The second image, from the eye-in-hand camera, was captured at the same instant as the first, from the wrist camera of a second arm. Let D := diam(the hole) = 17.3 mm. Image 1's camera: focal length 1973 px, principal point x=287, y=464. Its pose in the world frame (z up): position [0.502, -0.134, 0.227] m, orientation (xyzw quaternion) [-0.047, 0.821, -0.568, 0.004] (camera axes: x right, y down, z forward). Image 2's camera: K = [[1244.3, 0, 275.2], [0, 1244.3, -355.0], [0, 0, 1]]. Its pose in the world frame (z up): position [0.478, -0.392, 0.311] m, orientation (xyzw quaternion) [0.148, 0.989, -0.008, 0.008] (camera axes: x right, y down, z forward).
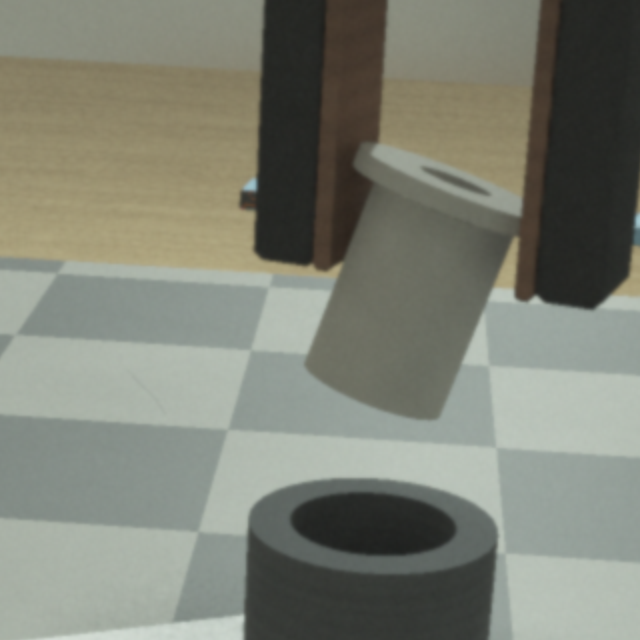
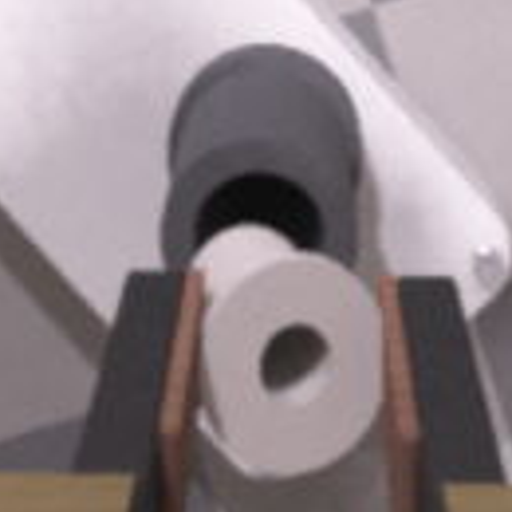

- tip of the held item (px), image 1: x=372, y=388
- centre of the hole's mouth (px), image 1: x=373, y=522
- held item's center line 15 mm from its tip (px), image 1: x=427, y=250
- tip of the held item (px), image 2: x=245, y=293
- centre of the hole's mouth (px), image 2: x=259, y=238
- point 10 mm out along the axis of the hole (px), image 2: x=256, y=276
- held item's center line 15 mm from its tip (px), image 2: x=277, y=338
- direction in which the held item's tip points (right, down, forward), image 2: [-0.25, 0.18, 0.95]
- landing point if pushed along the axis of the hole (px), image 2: x=250, y=236
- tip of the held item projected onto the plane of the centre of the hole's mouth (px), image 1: x=363, y=520
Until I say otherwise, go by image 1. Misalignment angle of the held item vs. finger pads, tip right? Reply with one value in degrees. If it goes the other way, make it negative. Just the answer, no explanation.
-15
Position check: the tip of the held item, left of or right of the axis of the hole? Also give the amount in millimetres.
1.0 mm left
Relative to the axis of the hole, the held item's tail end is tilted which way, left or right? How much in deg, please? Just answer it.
18 degrees right
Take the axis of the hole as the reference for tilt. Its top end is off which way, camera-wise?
Away from the camera.
